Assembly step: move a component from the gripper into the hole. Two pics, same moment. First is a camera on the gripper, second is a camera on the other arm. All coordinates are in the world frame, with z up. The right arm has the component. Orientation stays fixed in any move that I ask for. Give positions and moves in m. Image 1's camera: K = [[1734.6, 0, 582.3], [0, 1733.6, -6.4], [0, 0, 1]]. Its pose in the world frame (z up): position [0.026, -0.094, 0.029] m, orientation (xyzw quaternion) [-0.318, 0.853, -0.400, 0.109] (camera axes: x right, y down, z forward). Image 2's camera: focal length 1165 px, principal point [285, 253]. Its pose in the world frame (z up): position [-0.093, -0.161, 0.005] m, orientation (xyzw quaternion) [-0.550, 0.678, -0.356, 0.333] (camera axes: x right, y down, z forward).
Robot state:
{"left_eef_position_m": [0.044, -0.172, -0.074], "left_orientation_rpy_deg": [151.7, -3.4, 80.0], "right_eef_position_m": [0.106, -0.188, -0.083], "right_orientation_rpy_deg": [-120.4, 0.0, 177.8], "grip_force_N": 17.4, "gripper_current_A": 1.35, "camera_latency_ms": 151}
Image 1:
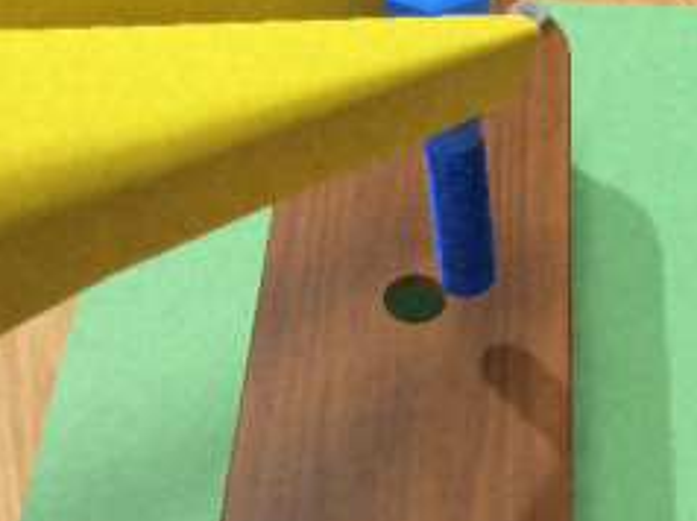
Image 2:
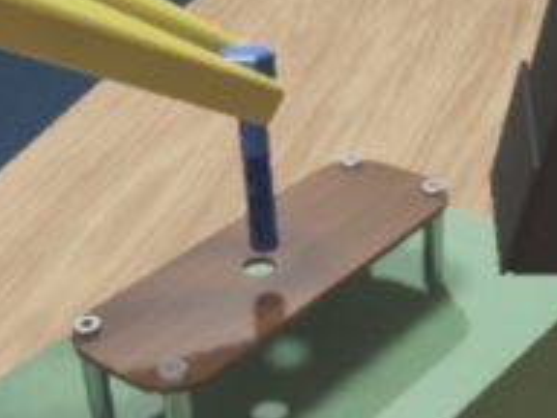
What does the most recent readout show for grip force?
17.4 N
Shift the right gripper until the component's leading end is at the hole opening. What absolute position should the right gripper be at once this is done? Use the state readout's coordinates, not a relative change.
[0.113, -0.187, -0.091]
